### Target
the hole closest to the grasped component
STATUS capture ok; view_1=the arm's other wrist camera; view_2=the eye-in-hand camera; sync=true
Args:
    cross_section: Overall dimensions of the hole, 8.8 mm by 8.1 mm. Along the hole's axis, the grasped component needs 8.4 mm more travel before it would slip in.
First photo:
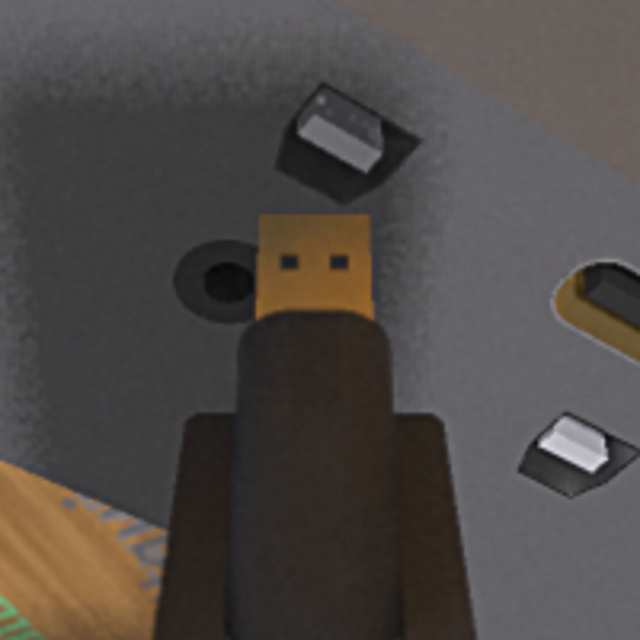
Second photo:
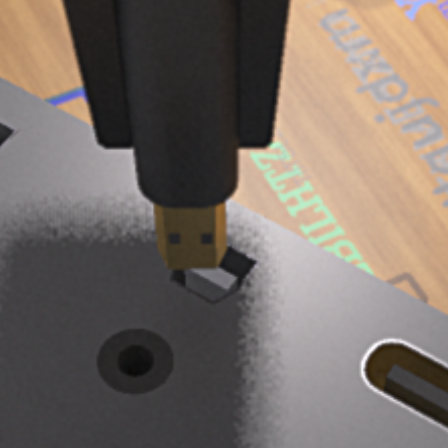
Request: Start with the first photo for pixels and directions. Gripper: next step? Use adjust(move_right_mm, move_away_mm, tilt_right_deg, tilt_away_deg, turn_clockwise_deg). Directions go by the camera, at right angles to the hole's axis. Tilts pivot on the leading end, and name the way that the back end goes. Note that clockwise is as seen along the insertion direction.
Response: adjust(2.1, -3.0, 0, 0, 34)
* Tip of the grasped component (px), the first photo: x=314, y=250
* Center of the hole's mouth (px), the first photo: x=340, y=150
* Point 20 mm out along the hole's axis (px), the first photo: x=343, y=325
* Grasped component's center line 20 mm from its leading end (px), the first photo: x=314, y=443
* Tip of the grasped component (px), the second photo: x=192, y=244
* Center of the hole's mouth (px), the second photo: x=210, y=268
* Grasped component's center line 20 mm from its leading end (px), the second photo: x=184, y=115
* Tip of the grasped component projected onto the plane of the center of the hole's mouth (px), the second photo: x=194, y=288
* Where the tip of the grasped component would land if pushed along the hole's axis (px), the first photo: x=314, y=181
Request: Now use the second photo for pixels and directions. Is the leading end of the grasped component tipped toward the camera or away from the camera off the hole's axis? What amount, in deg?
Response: 0°
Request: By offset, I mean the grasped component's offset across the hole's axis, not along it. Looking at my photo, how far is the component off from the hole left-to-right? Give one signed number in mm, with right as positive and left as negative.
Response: -2 mm
